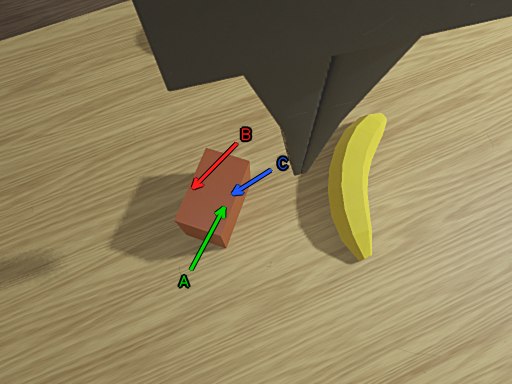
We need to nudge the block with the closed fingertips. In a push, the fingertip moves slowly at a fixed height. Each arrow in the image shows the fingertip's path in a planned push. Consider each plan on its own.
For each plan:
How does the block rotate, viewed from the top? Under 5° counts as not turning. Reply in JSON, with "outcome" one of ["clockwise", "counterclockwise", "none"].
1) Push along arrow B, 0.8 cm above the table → {"outcome": "counterclockwise"}
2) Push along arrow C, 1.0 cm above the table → {"outcome": "counterclockwise"}
